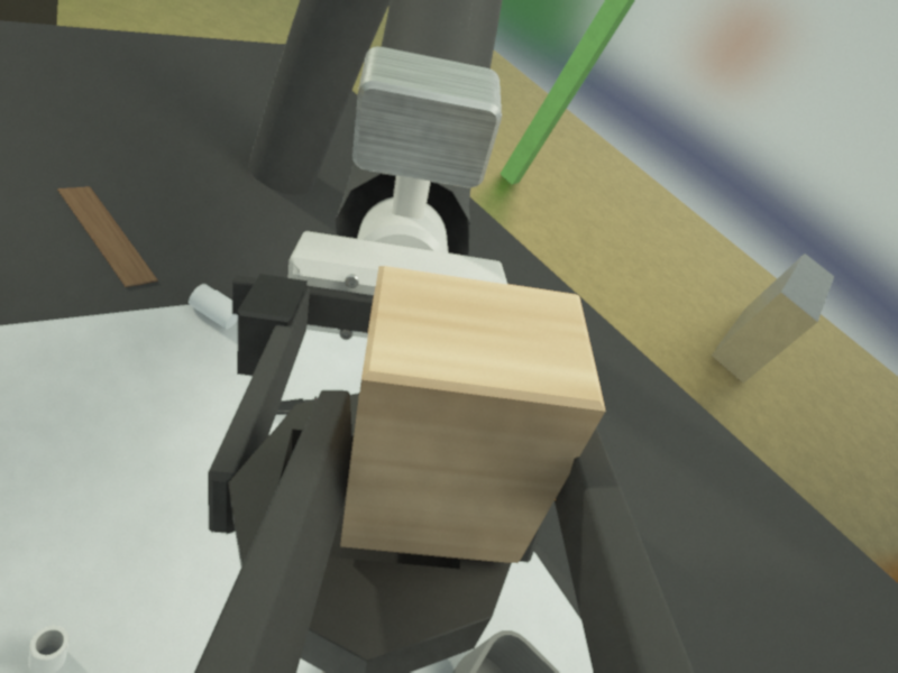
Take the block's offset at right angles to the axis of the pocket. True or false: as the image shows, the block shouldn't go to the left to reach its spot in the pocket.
False

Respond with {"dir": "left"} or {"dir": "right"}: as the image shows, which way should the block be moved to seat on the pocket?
{"dir": "left"}

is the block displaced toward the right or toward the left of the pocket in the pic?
toward the right
